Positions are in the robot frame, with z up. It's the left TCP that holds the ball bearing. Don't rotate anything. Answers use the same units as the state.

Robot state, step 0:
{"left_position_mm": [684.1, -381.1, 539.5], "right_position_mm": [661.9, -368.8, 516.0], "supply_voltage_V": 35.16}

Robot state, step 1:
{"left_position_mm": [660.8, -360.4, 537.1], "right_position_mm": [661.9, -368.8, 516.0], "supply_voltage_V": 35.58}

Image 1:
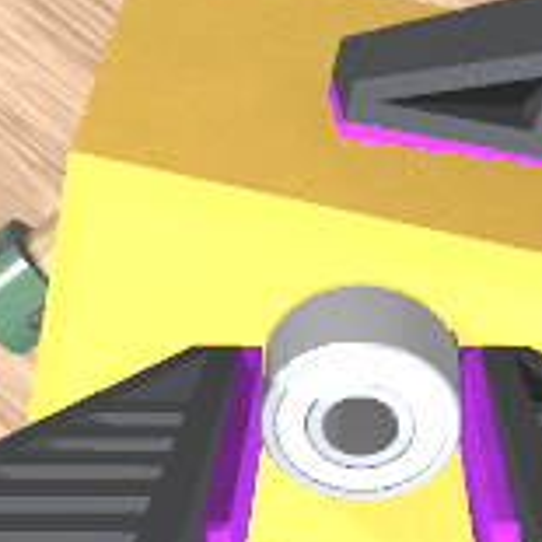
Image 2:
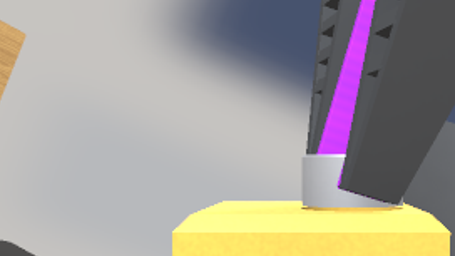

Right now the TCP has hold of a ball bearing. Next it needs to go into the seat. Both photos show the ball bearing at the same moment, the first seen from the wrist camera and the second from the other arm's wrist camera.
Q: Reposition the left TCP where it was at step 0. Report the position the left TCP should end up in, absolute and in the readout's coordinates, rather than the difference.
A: [684.1, -381.1, 539.5]
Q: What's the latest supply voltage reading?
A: 35.58 V
